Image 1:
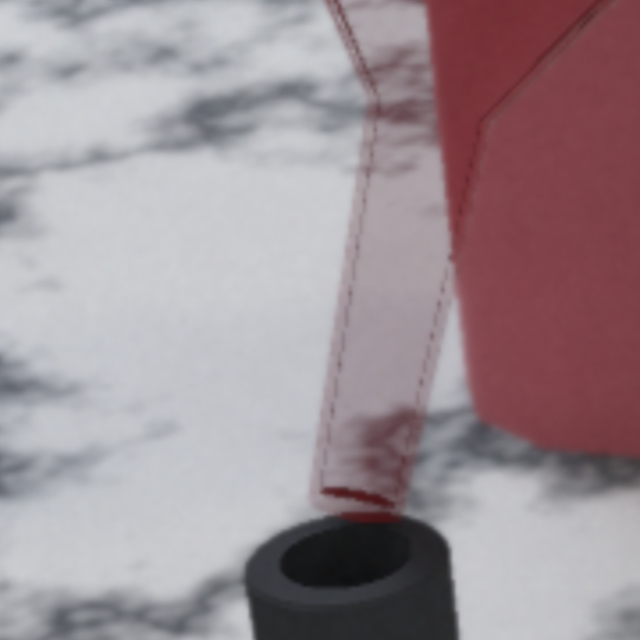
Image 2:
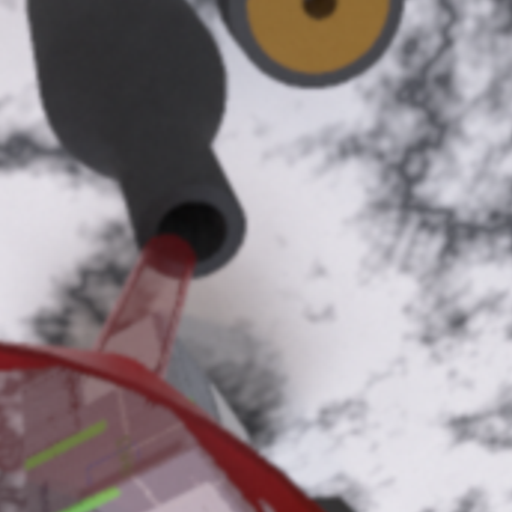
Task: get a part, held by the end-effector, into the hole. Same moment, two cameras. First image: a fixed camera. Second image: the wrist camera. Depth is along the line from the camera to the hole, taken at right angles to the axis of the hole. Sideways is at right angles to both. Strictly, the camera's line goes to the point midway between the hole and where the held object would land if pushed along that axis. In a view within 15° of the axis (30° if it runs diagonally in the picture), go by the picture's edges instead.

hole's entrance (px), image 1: (345, 556)
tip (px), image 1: (354, 508)
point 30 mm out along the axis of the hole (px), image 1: (296, 184)
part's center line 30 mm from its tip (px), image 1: (428, 122)
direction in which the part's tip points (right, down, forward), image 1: [-0.17, 0.92, 0.37]
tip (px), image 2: (168, 259)
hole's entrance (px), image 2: (192, 233)
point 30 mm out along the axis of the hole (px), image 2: (240, 364)
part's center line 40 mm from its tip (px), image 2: (97, 438)
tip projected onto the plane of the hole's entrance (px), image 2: (166, 252)
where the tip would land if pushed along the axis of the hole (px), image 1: (357, 529)
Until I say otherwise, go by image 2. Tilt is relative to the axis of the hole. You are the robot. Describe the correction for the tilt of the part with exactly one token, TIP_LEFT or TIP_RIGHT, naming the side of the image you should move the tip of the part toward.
TIP_LEFT
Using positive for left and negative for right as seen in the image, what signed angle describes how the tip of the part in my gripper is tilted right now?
-18.3°
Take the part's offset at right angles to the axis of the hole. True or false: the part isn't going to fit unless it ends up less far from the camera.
True
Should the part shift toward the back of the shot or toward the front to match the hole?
Toward the front
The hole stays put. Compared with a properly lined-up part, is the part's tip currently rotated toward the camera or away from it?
The tip is rotated 9.1° away from the camera.
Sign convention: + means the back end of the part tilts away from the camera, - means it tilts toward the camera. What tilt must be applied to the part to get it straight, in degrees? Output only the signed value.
+9.1
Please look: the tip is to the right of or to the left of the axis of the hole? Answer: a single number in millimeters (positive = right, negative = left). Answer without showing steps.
-4.3
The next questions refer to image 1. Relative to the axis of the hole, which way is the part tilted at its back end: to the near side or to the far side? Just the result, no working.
far side
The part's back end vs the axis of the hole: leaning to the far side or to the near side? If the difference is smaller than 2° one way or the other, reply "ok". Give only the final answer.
far side
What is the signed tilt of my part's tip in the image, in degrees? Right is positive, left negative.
-17.7°
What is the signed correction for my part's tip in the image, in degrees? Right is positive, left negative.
17.7°
